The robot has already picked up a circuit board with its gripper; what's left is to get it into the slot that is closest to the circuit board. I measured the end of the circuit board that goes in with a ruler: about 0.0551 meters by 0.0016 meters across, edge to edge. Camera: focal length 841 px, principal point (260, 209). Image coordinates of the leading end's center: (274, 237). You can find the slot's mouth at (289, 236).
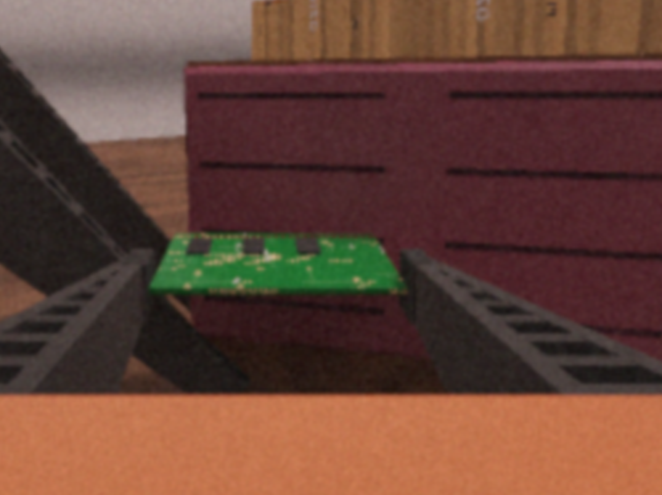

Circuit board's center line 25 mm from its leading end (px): (275, 258)
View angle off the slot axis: 21°
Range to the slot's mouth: 24.5 cm
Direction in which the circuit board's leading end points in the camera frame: [0.00, -0.17, 0.98]
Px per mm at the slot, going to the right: 3.3
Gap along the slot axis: 11.0 mm
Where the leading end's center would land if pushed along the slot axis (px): (285, 229)
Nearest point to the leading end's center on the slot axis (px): (278, 244)
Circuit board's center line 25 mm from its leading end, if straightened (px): (243, 257)
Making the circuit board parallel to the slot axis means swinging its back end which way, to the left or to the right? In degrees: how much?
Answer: 19° left
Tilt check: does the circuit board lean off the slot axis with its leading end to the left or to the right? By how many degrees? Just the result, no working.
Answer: 19° left
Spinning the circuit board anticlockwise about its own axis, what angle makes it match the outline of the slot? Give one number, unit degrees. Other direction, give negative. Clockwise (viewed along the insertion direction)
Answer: 1
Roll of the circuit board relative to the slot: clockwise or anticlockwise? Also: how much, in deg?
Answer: 1° clockwise
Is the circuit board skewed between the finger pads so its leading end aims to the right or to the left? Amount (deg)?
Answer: 0°
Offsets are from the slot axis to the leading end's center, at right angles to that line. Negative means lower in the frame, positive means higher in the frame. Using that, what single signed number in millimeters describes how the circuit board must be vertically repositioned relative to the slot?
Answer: -2.0 mm
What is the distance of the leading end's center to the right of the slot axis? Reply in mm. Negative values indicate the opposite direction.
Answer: -1.2
